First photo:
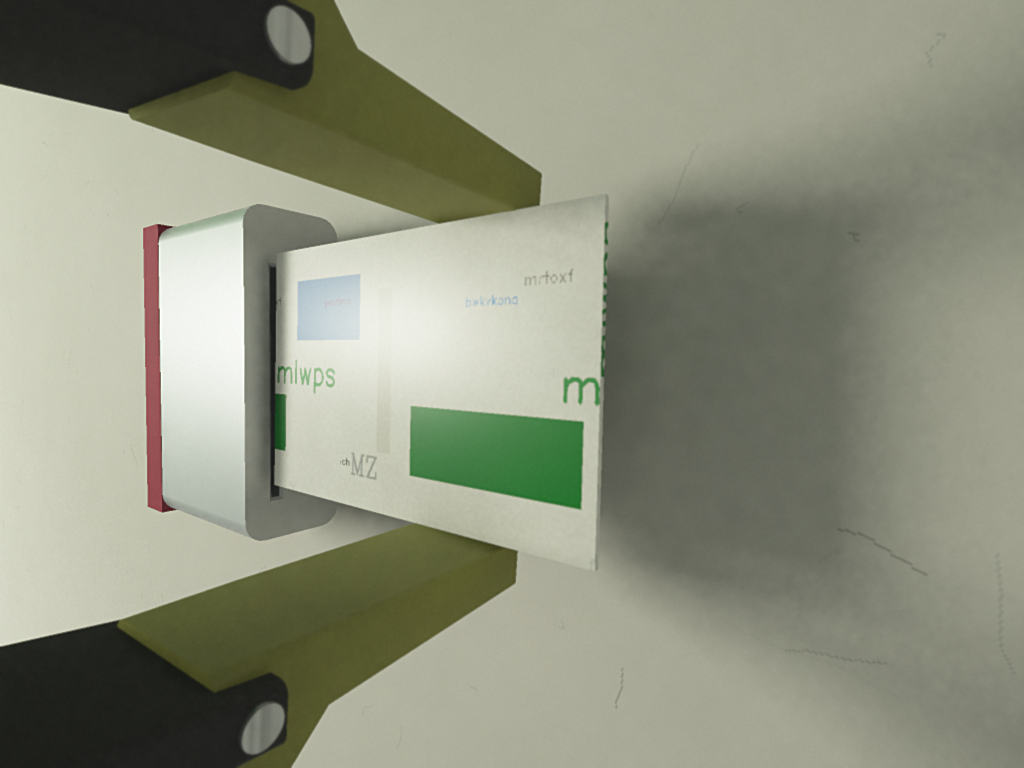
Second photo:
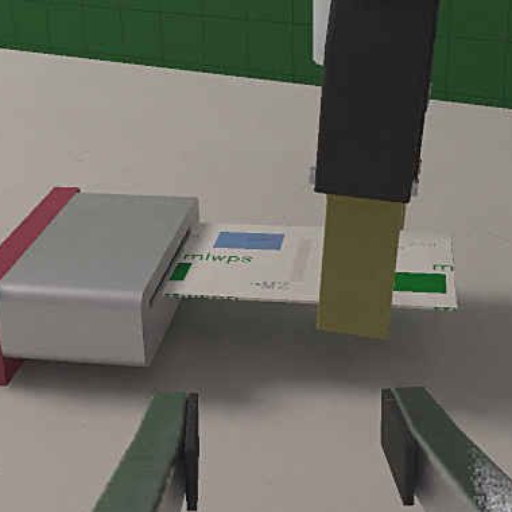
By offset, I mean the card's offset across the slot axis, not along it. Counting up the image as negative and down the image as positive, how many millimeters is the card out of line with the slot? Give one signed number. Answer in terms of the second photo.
-2.5 mm
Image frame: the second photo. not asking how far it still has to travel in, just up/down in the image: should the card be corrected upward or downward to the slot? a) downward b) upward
a
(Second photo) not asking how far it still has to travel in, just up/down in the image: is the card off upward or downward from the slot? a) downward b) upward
b
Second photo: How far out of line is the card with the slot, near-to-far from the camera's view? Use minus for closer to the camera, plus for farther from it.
+2.3 mm
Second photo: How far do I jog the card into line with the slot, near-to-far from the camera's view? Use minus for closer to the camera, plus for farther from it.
-2.3 mm
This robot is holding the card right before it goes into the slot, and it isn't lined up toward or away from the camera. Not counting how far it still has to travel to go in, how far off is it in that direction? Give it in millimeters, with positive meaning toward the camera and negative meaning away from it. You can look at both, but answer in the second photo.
-2.3 mm
